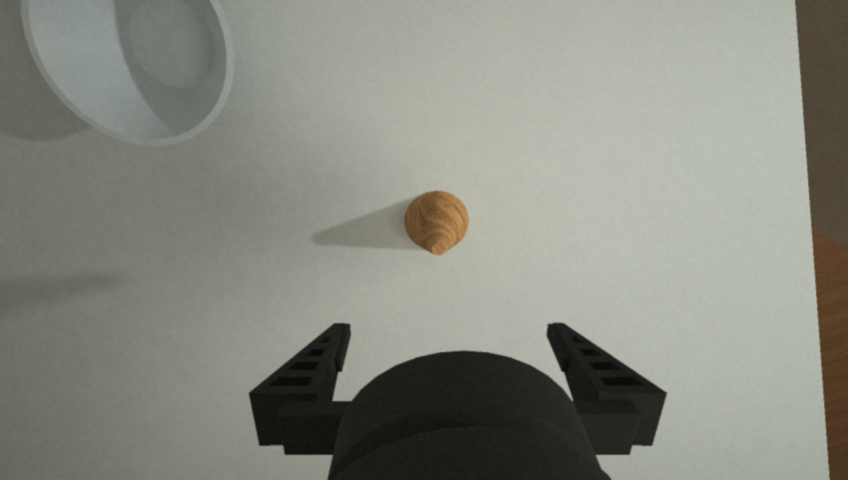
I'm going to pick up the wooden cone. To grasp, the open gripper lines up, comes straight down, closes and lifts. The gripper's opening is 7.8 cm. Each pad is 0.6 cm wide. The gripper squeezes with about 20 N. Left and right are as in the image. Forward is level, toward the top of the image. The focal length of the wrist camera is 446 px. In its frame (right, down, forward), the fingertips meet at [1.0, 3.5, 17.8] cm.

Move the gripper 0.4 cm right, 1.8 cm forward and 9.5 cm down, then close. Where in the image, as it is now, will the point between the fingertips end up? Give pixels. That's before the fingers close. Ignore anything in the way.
[447, 206]

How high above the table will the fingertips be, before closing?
2.7 cm

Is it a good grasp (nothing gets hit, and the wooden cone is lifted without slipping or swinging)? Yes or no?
No

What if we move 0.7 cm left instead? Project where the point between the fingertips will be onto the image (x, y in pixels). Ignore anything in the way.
[430, 329]

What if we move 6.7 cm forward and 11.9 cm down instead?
[440, 113]

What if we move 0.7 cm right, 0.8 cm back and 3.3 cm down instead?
[459, 302]

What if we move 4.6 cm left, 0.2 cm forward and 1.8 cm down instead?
[341, 302]
